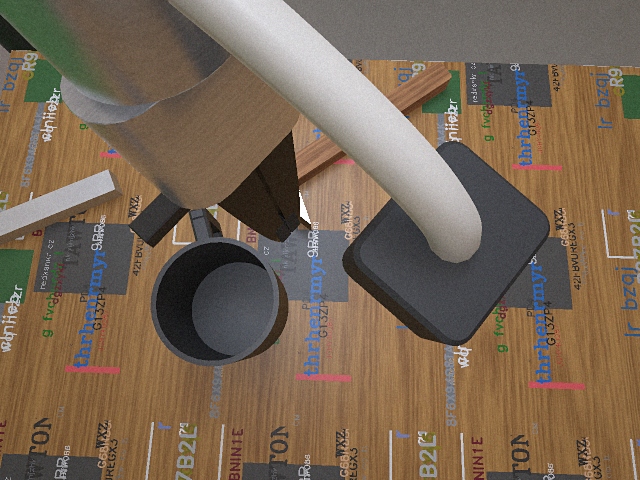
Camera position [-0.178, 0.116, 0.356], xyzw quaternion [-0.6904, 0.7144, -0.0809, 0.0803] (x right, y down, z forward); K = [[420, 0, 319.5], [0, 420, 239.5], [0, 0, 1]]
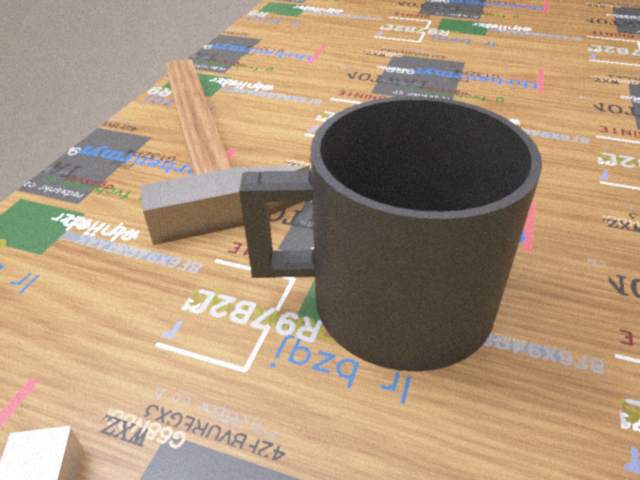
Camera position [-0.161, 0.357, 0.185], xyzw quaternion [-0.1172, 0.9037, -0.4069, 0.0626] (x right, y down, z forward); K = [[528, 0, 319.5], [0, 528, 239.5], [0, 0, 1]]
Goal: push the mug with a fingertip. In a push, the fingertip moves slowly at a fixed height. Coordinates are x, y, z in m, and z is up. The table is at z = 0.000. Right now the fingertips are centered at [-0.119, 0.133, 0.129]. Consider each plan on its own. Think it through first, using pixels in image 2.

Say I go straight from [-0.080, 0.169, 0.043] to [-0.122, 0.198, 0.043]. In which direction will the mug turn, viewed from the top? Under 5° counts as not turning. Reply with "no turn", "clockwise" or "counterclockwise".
Center of mass: [397, 243]
Path: [262, 182] to [335, 236]
Looking along the push, its line passes 0.024 m right of the center of mass.
Pushing on the right turns it counterclockwise.
Answer: counterclockwise

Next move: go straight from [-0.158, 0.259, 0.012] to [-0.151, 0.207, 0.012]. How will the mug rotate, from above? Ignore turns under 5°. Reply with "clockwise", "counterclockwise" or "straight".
Center of mass: [397, 243]
Path: [393, 431] to [394, 317]
Looking along the push, its line passes 0.001 m right of the center of mass.
That leaves almost no lever to turn it.
Answer: straight
